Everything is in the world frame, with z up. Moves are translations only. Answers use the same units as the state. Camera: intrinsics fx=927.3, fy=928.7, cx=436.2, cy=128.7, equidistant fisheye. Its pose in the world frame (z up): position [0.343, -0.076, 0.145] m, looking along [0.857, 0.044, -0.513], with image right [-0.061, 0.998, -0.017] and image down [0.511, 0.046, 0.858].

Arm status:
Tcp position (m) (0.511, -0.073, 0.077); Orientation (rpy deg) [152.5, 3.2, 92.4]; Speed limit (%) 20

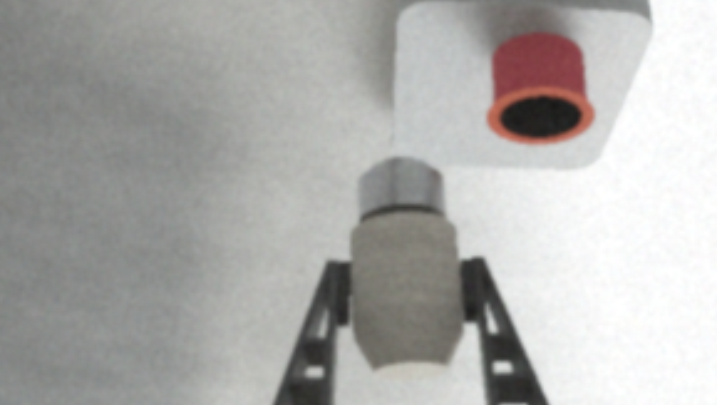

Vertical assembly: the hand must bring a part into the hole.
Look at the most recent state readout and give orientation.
[152.5, 3.2, 92.4]

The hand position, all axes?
(0.511, -0.073, 0.077)

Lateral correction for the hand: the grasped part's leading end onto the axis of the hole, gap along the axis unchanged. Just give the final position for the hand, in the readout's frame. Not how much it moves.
(0.512, -0.043, 0.077)

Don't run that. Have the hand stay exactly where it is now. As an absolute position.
(0.511, -0.073, 0.077)
